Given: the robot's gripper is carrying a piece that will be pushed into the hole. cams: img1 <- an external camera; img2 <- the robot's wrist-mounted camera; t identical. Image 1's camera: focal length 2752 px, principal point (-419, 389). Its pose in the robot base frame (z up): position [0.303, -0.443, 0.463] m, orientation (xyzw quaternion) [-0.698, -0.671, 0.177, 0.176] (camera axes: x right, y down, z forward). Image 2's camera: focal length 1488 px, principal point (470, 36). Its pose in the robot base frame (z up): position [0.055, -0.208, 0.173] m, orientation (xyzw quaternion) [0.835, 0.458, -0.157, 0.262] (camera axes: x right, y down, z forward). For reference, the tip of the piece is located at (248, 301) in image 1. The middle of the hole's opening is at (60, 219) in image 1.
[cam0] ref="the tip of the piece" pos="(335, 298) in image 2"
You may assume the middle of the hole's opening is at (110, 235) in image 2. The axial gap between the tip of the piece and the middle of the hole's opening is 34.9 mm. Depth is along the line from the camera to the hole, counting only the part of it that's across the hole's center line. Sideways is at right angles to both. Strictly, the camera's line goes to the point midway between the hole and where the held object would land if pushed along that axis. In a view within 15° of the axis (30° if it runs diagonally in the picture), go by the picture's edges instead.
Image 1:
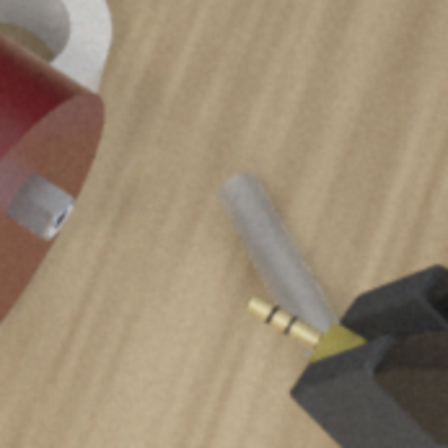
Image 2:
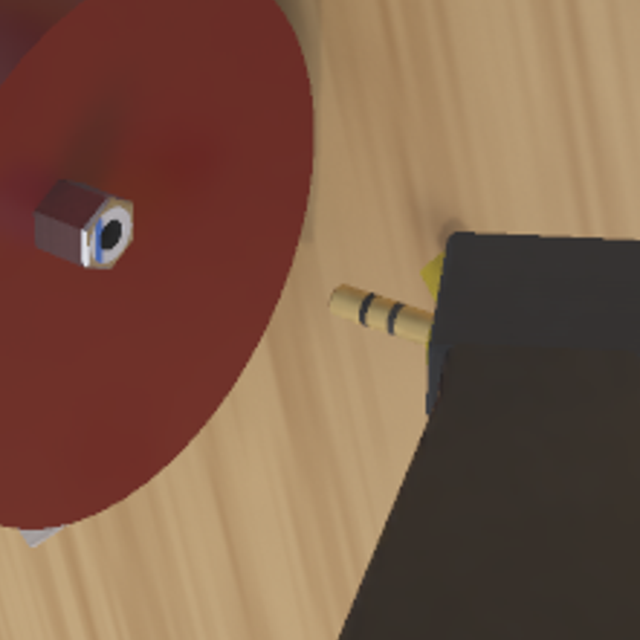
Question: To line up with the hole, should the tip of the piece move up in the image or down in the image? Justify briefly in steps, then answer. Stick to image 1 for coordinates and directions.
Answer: Leading end at (248, 301), hole at (60, 219)
Gap along the axis ≈ 34.9 mm
Pushed straight in, it lands at (80, 191)
Its miss has a component of 34.7 px up in the image
Scale that way ≈ 5.79 px/mm
Offset = 34.7 / 5.79 = 6.0 mm
Answer: down
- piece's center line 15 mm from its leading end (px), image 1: (326, 346)
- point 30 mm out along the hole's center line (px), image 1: (204, 314)
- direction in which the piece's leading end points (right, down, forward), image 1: [-0.80, -0.52, 0.30]
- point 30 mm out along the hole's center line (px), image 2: (312, 315)
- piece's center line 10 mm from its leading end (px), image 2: (413, 324)
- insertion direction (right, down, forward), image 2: [-0.86, -0.24, 0.45]
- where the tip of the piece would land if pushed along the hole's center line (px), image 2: (93, 204)
